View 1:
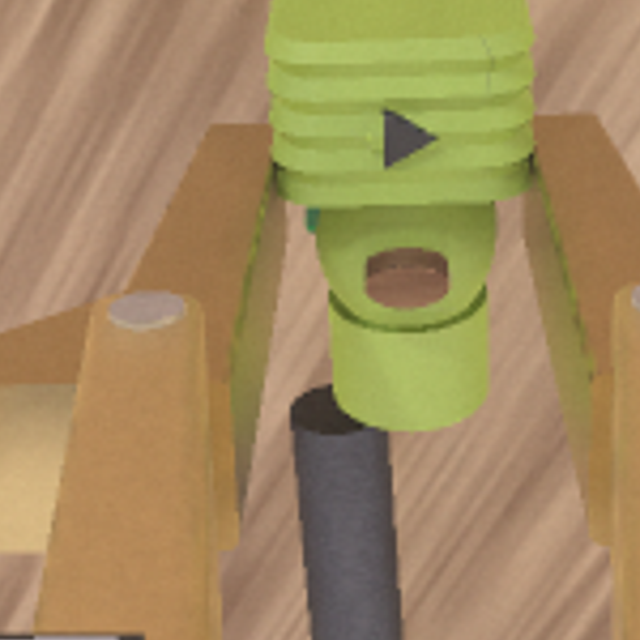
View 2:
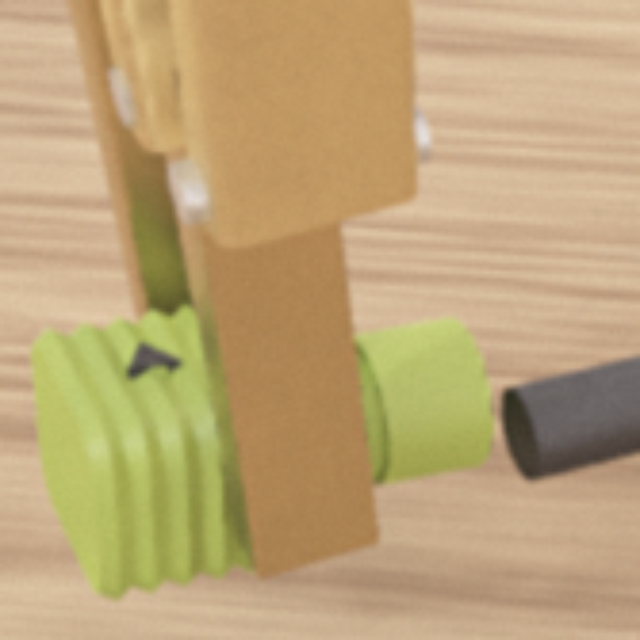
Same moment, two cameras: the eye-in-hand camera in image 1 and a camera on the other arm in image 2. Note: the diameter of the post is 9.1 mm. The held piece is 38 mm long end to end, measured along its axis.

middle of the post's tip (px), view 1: (338, 408)
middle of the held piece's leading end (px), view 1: (410, 389)
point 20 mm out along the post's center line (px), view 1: (322, 212)
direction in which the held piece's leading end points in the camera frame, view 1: [0.06, 0.91, 0.41]
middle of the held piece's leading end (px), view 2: (466, 391)
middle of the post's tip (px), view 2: (519, 434)
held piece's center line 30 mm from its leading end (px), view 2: (151, 451)
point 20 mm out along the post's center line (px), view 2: (314, 487)
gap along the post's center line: 2.4 mm
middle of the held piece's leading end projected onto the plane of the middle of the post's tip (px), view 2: (489, 385)
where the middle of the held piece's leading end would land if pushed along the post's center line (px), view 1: (412, 411)

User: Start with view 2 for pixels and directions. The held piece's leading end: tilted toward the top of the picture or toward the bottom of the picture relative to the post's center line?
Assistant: down

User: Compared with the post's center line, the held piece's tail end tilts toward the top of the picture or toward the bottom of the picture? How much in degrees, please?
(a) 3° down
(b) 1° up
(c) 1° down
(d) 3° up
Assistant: d

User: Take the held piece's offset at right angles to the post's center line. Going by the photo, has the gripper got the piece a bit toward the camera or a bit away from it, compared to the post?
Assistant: A bit away from the camera, 4.7 mm.

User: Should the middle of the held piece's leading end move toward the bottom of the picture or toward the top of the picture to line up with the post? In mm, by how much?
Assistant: down, 5.1 mm

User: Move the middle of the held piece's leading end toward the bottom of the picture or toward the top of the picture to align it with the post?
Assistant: down

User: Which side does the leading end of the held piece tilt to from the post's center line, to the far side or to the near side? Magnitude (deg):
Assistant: 0°

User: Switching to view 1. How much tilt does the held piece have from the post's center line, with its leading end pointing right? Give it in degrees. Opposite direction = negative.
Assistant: -1

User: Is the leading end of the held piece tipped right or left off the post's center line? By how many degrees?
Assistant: left, 1°

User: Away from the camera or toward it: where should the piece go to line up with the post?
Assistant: Away from it

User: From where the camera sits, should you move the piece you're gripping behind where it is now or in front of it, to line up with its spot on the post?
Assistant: Behind
